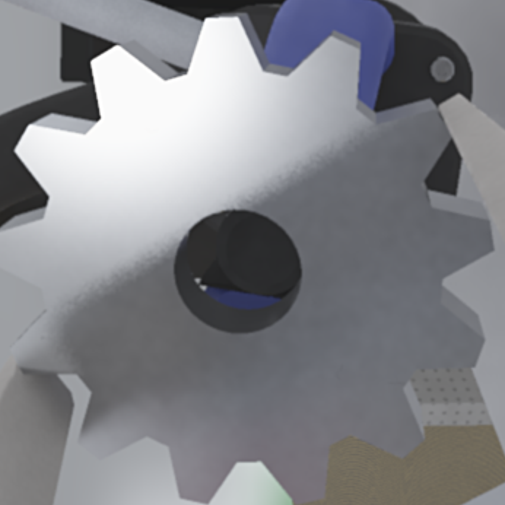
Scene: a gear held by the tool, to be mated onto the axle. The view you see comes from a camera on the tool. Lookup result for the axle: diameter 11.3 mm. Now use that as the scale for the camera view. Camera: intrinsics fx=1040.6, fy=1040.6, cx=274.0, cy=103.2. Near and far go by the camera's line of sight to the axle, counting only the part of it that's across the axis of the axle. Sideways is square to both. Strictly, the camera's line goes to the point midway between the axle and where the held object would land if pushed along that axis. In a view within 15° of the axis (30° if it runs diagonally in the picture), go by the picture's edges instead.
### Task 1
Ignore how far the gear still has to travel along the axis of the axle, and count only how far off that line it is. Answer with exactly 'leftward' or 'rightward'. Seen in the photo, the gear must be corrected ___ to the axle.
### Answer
rightward

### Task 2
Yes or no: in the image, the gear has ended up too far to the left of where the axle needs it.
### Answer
Yes

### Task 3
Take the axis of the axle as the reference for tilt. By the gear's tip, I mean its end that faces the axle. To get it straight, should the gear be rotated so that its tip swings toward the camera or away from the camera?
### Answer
Away from the camera

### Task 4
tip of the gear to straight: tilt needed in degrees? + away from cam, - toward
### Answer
+2°

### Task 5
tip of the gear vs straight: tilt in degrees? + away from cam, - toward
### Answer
-2°

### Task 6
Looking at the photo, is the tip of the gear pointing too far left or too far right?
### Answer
It's pointing too far left.

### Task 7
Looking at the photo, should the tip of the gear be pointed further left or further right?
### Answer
It should be pointed further right.
